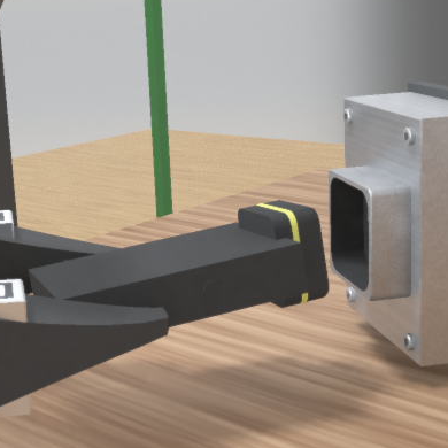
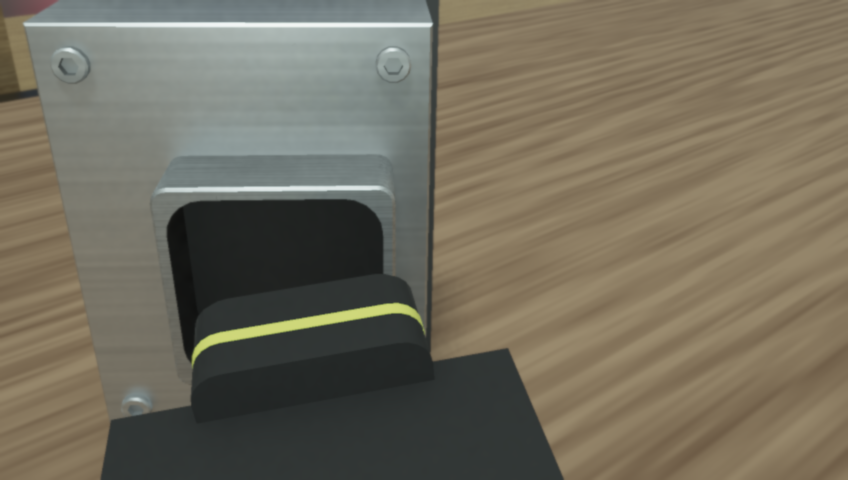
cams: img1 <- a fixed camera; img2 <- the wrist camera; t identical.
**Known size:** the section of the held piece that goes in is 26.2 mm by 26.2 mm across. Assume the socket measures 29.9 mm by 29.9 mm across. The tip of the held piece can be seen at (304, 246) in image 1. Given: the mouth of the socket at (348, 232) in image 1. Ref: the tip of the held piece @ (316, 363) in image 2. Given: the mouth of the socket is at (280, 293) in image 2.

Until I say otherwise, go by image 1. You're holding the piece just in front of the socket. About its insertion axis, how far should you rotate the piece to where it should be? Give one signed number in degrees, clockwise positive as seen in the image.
+5°
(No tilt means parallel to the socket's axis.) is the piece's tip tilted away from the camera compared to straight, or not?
yes
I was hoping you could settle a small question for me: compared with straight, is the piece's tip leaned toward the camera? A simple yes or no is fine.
No
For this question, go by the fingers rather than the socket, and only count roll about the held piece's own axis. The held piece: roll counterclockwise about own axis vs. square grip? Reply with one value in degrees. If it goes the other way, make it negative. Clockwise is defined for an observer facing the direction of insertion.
5
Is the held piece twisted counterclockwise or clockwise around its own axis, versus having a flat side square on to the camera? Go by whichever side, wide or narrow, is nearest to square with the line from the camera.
clockwise
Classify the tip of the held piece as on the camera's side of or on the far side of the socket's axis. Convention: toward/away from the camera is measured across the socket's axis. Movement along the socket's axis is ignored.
camera's side
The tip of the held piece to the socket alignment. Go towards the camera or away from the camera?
away
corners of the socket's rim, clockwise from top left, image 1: (329, 174), (368, 193), (369, 296), (331, 267)
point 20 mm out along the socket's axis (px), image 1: (283, 239)
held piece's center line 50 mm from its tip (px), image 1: (140, 285)
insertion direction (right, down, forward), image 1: [0.99, -0.09, 0.12]
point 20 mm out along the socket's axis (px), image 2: (264, 379)
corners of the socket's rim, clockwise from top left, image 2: (161, 200), (382, 198), (384, 373), (188, 378)
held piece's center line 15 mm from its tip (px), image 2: (326, 451)
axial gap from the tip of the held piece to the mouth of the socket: 15.7 mm
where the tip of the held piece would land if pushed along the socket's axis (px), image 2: (322, 298)
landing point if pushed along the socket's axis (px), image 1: (356, 241)
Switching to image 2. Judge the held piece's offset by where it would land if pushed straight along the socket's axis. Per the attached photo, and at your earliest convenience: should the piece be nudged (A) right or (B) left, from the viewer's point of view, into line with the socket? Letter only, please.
B
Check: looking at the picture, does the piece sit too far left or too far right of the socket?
Too far right
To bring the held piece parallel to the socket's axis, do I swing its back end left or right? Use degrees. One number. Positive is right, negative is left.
-8
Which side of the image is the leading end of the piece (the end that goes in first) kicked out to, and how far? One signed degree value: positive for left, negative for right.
8°
